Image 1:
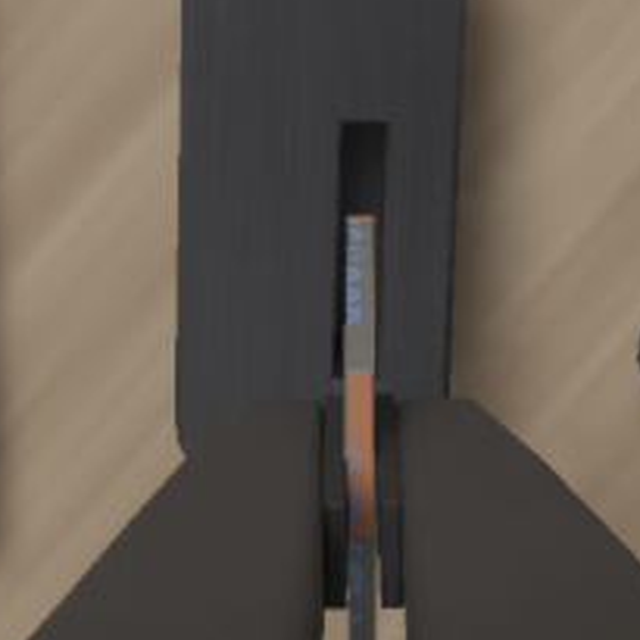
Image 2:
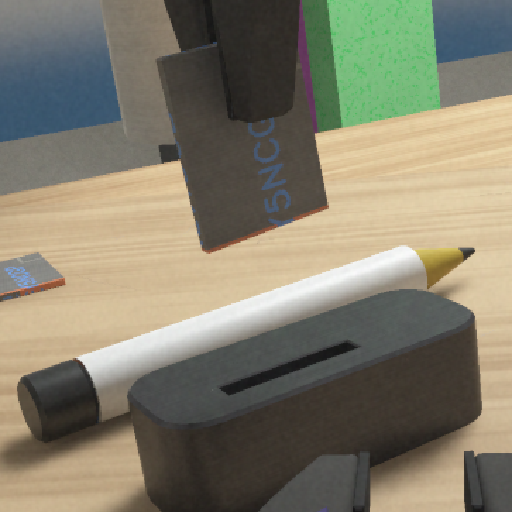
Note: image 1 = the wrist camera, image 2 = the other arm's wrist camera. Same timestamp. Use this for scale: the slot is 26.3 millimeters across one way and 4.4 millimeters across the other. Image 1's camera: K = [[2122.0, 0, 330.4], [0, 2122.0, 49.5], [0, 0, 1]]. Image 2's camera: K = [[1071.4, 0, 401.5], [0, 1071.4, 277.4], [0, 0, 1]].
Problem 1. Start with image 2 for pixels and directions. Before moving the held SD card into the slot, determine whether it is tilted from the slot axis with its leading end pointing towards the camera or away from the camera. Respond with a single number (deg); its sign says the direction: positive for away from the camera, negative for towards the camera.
1

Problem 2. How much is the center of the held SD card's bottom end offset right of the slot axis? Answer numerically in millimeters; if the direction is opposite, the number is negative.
-0.5

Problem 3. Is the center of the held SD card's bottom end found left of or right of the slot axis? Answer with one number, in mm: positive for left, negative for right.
0.5

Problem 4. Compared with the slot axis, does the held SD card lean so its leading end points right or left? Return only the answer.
right

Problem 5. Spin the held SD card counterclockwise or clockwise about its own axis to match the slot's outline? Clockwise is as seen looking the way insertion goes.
clockwise

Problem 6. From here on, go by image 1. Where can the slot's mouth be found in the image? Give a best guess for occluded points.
(360, 254)

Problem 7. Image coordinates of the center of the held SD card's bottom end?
(362, 347)

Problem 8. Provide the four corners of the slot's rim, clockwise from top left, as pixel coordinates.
(341, 123), (387, 124), (378, 382), (333, 381)

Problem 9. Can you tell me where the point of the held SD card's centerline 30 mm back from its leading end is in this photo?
(361, 512)

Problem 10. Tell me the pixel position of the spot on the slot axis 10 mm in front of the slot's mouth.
(361, 285)

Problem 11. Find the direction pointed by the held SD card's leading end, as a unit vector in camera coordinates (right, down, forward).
[0.02, -0.26, 0.96]

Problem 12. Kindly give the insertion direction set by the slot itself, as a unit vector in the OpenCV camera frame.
[0.00, -0.20, 0.98]

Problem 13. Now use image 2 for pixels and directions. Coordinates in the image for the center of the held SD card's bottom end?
(267, 229)

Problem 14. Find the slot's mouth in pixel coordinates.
(290, 365)

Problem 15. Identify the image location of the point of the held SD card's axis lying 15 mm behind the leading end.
(248, 144)

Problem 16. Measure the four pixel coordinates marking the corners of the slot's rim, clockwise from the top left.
(218, 386), (346, 339), (359, 346), (229, 394)

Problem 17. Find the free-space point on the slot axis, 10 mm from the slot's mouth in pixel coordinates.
(282, 314)

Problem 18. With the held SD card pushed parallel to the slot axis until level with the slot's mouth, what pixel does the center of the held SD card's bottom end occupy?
(287, 366)

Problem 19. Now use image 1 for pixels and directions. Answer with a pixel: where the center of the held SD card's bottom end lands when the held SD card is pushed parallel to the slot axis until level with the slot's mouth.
(359, 259)
